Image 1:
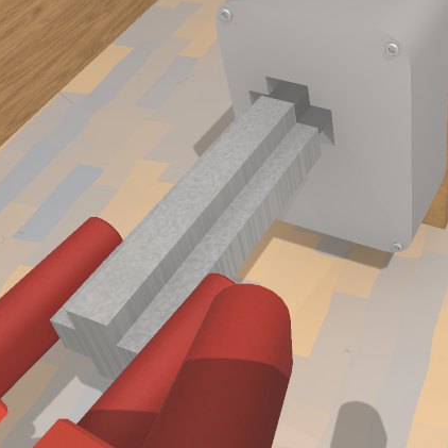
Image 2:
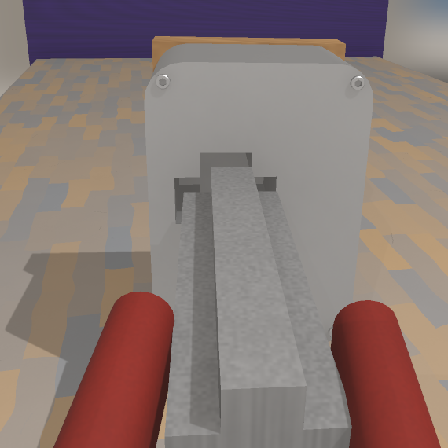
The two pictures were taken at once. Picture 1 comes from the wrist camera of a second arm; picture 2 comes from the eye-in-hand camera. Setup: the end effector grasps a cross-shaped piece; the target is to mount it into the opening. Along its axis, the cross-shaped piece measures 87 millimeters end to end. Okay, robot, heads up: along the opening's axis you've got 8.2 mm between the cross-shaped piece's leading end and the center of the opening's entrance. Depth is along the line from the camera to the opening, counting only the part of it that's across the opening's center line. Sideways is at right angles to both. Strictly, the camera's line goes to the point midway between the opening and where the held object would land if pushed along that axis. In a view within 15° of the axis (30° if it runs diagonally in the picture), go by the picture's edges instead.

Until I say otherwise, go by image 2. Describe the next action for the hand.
It's lined up and straight, so push it straight in.
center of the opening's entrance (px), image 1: x=291, y=118
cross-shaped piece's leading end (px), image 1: x=282, y=132
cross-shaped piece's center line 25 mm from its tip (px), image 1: x=242, y=181
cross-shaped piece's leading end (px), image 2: x=230, y=210
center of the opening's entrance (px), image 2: x=225, y=200
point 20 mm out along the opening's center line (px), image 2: x=228, y=229
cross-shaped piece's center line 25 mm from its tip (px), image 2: x=235, y=251
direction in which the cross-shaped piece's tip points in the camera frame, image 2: [-0.09, -0.34, 0.94]
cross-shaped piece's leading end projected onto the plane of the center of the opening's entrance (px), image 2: x=229, y=198
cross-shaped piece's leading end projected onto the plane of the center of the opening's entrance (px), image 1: x=294, y=117
